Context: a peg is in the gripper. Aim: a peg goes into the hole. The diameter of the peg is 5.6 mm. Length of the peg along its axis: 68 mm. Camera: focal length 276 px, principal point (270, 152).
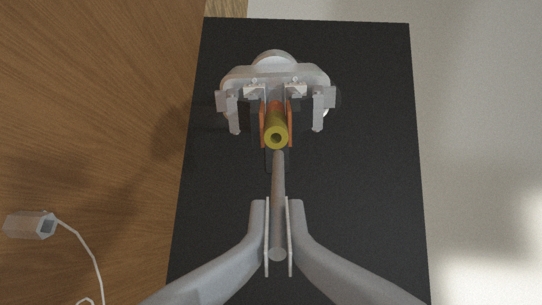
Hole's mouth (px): (275, 138)
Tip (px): (278, 154)
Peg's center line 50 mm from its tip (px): (277, 214)
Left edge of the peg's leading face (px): (273, 154)
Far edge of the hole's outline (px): (276, 143)
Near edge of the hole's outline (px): (275, 132)
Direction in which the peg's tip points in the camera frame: [0.03, -0.42, 0.91]
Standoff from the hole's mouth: 16.7 mm
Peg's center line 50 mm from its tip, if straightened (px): (280, 214)
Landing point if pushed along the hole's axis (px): (278, 142)
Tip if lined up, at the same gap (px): (276, 150)

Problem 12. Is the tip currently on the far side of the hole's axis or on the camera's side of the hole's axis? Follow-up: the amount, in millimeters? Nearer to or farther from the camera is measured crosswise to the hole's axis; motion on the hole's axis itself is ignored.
Far side, 2.5 mm

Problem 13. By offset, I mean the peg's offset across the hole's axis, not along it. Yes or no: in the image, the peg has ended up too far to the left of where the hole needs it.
No
